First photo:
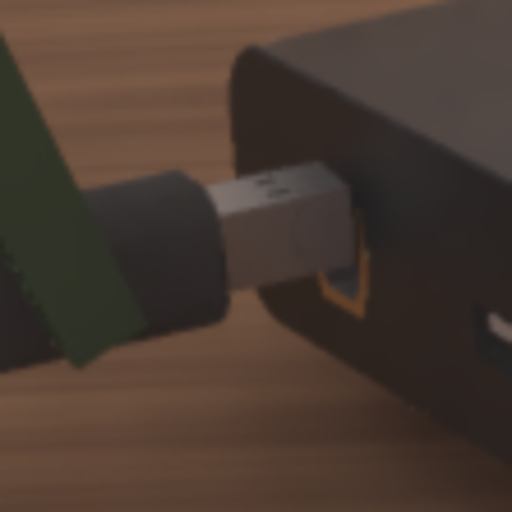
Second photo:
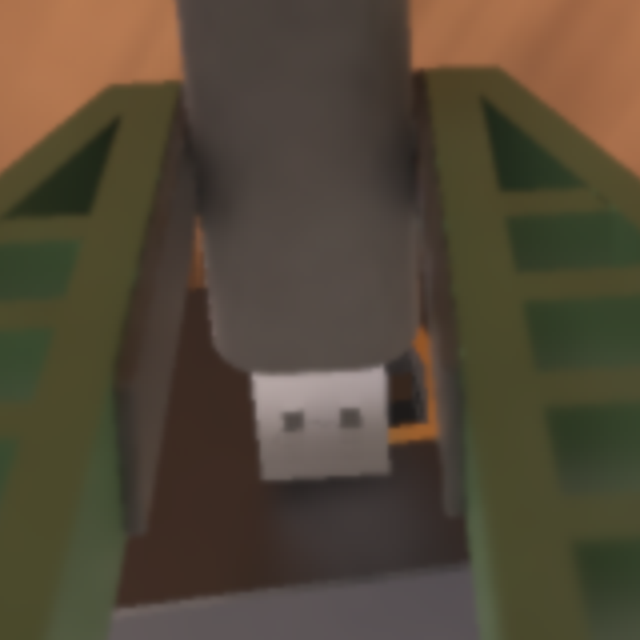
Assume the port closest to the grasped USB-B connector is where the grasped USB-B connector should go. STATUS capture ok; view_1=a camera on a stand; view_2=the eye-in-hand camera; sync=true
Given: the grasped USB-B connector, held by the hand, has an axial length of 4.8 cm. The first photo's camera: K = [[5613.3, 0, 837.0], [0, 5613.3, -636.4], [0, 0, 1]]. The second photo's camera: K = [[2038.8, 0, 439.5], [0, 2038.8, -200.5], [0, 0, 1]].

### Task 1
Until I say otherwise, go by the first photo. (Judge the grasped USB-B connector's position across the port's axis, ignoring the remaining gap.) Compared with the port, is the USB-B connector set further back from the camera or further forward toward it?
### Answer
Further forward
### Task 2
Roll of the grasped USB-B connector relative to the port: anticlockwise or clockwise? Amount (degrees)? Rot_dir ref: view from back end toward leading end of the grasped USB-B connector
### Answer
Anticlockwise, 0.4 deg
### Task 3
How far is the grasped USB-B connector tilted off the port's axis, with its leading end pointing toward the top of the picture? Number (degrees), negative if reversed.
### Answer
-1.4
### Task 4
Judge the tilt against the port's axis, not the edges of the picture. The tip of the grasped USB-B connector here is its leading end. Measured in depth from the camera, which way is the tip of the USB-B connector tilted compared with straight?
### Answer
Toward the camera
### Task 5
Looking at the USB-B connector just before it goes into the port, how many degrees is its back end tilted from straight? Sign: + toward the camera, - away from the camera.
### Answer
-7.4°
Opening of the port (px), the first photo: (338, 250)
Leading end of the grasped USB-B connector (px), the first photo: (340, 214)
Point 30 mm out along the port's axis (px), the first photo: (12, 333)
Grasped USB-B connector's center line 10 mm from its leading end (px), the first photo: (228, 239)
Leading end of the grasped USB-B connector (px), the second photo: (325, 432)
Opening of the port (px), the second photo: (362, 384)
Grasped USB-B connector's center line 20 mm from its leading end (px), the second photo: (309, 209)
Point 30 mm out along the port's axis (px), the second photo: (277, 50)
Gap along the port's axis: 1 mm
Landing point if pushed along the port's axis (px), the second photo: (327, 439)
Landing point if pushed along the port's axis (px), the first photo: (347, 212)
